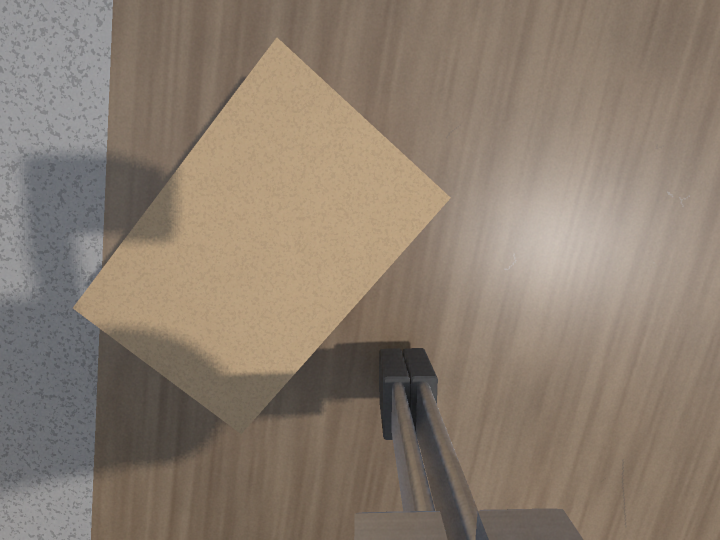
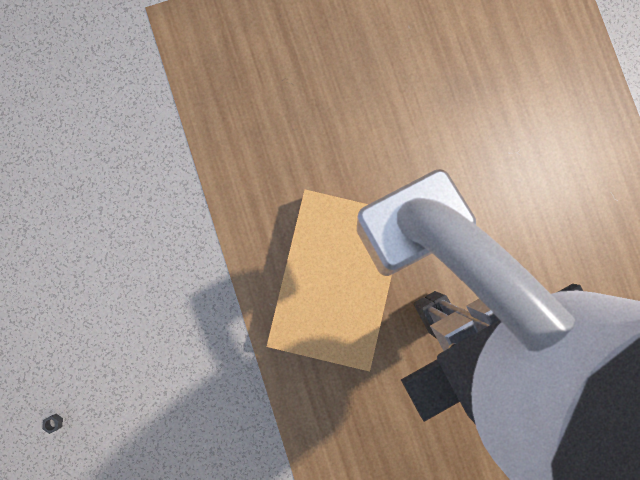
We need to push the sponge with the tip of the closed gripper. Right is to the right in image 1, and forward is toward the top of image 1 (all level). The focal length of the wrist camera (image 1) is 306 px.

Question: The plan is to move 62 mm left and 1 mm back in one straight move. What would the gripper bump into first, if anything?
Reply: The sponge

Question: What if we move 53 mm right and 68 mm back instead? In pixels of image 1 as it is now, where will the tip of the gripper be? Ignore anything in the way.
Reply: (527, 529)
